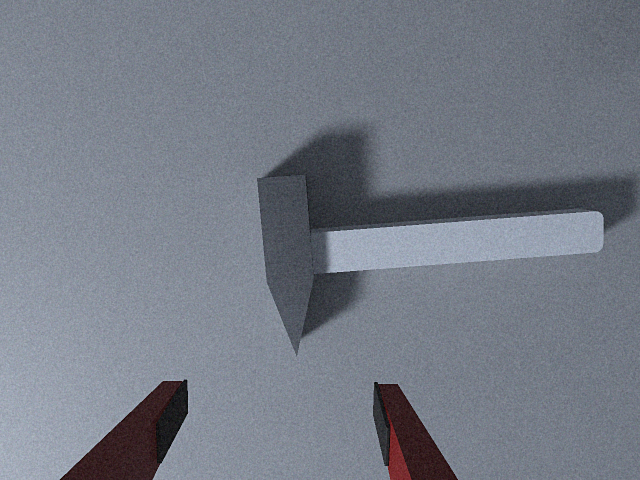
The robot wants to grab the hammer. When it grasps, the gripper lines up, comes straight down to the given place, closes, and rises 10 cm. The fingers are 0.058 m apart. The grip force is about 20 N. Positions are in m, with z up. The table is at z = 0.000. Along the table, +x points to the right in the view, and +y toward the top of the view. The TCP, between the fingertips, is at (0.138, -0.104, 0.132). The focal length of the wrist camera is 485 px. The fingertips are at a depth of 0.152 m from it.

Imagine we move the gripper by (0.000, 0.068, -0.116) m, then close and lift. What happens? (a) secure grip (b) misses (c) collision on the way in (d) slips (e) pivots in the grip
a

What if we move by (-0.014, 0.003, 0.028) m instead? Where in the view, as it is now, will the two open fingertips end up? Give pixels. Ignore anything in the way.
(103, 435) and (331, 437)

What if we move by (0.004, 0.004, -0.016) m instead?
(210, 364) and (378, 366)

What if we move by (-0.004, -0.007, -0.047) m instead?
(209, 360) and (351, 362)

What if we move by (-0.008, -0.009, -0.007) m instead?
(168, 413) and (344, 415)
